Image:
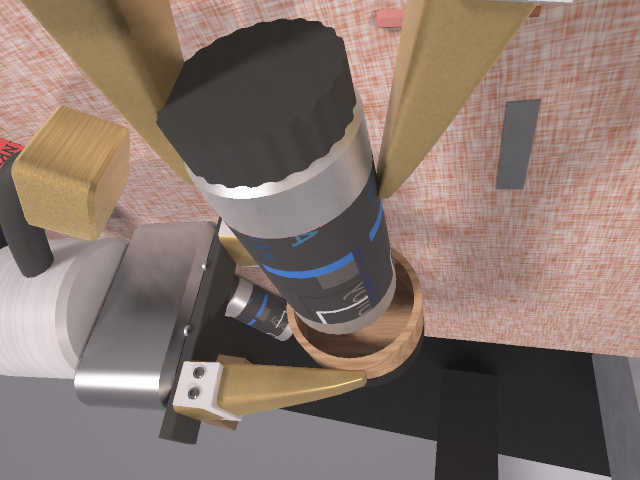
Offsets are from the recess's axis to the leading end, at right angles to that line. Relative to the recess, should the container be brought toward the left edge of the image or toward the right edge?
It should be brought toward the right edge.
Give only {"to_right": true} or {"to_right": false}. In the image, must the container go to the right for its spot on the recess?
{"to_right": true}
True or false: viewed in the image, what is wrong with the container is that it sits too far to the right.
False
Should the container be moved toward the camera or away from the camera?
toward the camera
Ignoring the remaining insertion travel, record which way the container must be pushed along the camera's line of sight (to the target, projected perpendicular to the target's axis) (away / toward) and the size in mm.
Toward, 2 mm
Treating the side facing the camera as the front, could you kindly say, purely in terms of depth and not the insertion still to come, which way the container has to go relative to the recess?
Toward the front
